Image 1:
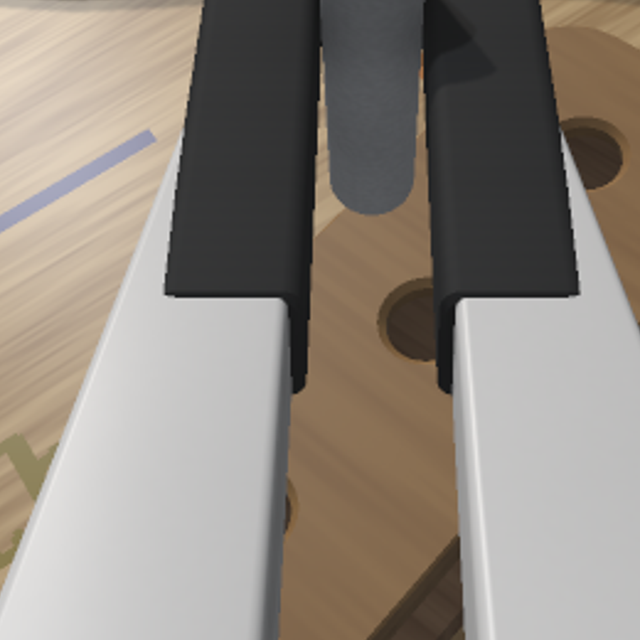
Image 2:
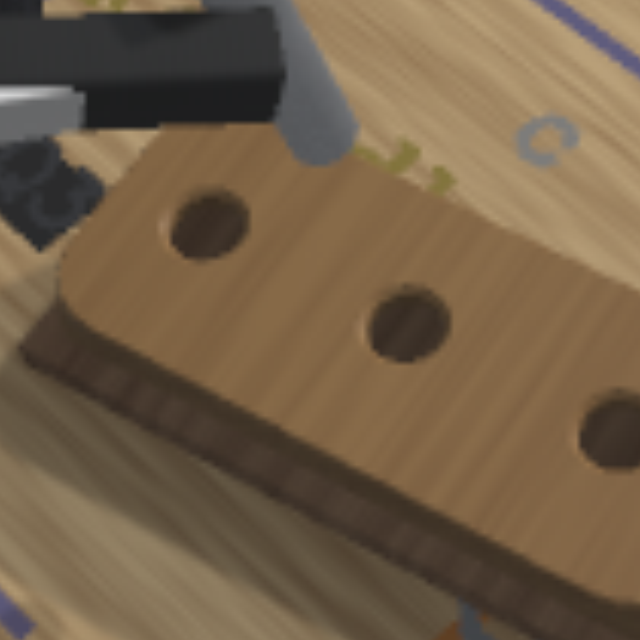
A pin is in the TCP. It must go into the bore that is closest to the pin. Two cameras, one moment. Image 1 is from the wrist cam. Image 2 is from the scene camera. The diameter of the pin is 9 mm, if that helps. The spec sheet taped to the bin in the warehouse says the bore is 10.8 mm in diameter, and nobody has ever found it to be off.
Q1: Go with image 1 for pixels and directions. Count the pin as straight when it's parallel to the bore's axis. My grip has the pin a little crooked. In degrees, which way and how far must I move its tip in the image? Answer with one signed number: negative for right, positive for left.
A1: -5°

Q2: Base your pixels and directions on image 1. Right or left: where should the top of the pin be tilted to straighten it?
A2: left

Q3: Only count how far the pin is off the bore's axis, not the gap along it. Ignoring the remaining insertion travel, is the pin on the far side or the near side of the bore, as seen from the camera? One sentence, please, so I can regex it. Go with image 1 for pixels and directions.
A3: It is on the near side.

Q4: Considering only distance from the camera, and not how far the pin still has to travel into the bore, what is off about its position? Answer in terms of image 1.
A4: It is too close to the camera

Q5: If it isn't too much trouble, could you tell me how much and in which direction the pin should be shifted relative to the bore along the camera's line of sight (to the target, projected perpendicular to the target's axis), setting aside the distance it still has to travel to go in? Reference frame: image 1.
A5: 5.9 mm away from the camera

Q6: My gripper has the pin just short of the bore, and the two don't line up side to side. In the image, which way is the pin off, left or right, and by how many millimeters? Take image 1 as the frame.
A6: Left, 3.2 mm

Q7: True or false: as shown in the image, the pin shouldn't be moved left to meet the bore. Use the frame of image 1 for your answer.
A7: True

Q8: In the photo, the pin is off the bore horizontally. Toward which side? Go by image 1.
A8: The left side

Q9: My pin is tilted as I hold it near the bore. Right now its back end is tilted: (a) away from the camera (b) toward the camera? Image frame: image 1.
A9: b
